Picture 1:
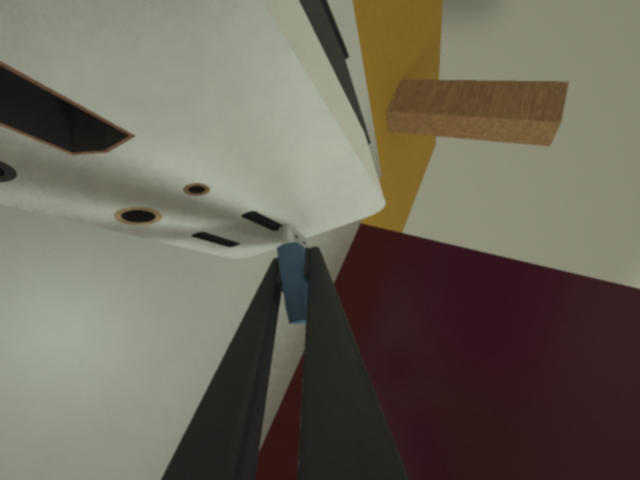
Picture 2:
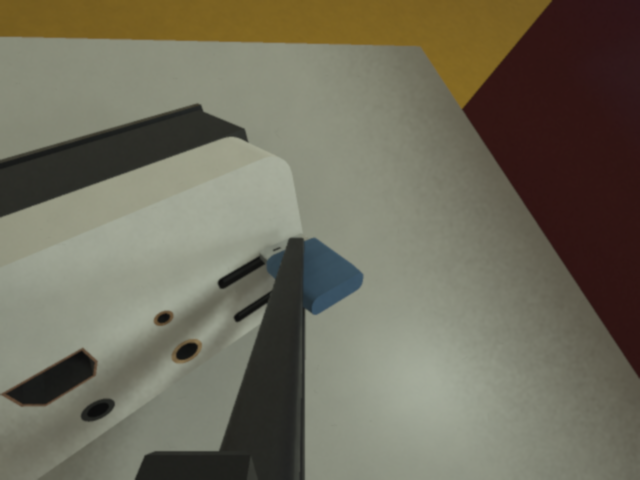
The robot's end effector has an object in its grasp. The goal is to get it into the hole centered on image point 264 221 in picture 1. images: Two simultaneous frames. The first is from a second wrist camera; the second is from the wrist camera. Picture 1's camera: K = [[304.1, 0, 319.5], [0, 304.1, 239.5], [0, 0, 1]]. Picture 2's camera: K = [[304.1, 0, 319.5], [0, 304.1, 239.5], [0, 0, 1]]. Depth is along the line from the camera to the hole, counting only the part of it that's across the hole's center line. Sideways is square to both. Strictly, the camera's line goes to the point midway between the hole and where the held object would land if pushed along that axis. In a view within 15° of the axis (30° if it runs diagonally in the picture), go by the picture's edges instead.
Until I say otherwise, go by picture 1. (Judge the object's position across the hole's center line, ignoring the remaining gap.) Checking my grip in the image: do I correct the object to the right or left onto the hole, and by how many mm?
Left, 10.5 mm

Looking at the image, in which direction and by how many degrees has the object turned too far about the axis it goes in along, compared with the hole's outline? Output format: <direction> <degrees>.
clockwise 8

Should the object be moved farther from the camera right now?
No

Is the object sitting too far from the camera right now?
Yes
